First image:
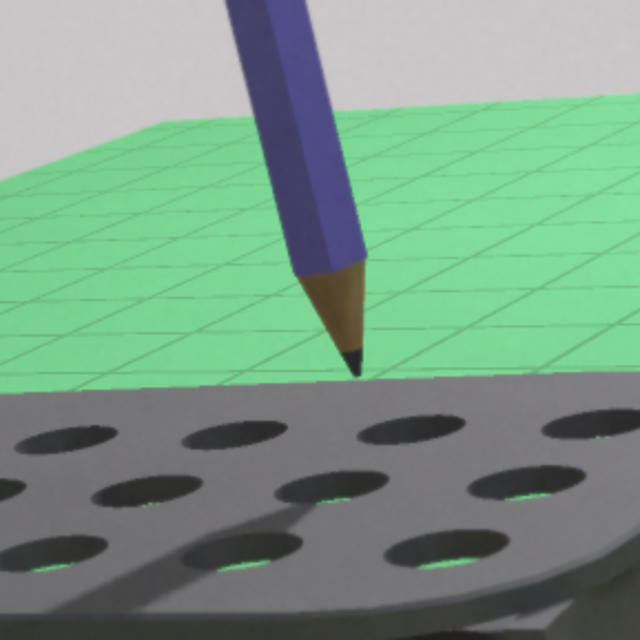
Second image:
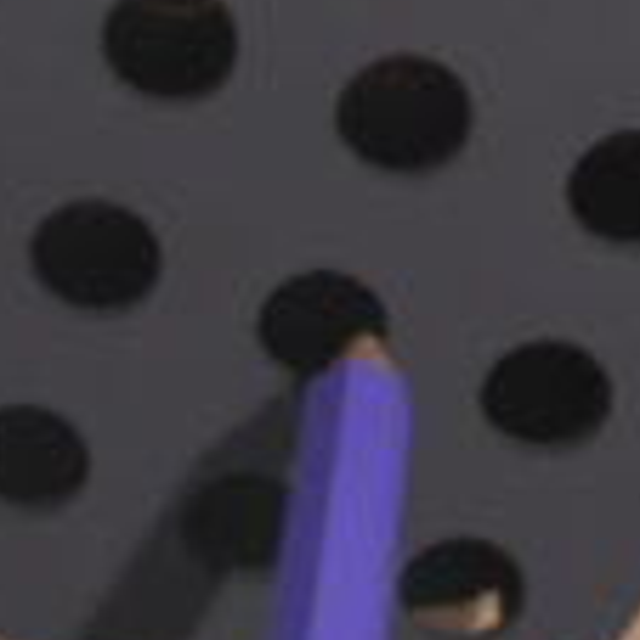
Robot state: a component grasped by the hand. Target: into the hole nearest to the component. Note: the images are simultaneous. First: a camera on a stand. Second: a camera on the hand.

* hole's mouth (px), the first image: [331, 486]
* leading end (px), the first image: [357, 376]
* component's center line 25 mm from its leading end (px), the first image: [284, 77]
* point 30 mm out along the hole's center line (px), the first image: [277, 119]
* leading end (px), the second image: [368, 333]
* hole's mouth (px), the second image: [321, 331]
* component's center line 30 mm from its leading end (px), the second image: [336, 565]
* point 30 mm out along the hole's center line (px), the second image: [329, 528]
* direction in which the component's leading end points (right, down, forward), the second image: [0.12, -0.52, 0.84]
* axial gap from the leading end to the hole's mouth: 8.0 mm
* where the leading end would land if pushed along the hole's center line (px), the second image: [364, 286]
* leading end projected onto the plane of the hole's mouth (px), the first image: [371, 471]

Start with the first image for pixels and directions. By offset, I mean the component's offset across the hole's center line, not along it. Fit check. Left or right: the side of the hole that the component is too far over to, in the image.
Right

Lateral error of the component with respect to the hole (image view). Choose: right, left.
Right

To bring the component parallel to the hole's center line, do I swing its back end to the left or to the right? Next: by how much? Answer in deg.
right, 5.6°

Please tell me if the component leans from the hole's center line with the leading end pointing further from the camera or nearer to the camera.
further

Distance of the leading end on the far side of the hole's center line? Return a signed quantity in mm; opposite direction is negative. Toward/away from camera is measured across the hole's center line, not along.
3.1

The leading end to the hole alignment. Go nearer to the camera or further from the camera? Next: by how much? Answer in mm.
nearer, 3.1 mm
